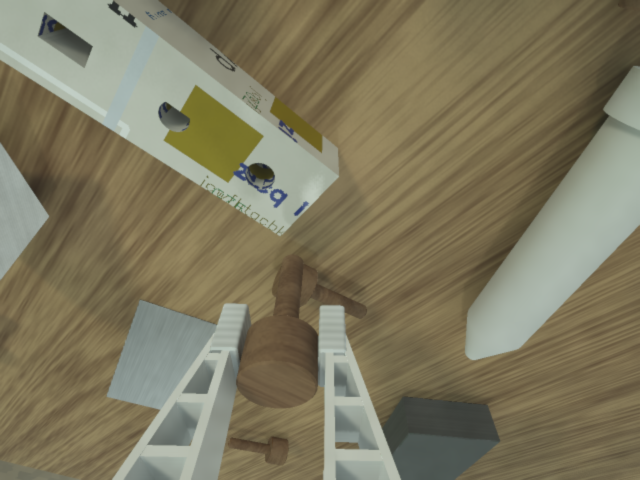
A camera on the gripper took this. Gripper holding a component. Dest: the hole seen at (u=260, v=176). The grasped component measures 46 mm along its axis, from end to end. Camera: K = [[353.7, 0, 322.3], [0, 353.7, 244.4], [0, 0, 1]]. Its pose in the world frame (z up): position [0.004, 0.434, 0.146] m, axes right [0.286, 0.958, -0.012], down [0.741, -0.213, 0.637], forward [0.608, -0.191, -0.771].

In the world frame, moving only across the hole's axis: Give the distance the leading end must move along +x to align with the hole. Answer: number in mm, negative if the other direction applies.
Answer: -25.8
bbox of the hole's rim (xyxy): [244, 162, 275, 189]
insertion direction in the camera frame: [0.01, -0.64, 0.77]
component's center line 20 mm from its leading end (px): (287,304)
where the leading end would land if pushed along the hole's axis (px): (296,235)
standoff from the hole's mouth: 14.0 mm

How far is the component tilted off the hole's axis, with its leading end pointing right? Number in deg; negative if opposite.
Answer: 1
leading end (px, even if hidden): (293,261)

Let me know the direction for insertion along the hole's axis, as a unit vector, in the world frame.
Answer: [0.00, 0.00, -1.00]
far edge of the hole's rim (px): (258,189)

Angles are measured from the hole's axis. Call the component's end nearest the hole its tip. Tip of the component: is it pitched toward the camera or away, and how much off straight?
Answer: Away, 3°

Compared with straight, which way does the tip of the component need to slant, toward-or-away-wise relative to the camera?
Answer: Toward the camera
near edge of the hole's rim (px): (261,163)

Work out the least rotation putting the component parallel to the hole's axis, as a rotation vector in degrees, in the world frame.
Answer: [1, 3, 0]
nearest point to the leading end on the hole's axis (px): (252,200)

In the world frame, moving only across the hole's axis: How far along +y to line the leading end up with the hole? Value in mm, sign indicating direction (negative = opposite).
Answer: -3.2

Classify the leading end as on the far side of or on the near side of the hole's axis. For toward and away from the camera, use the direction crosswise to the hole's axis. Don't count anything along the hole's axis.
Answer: far side
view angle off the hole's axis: 30°
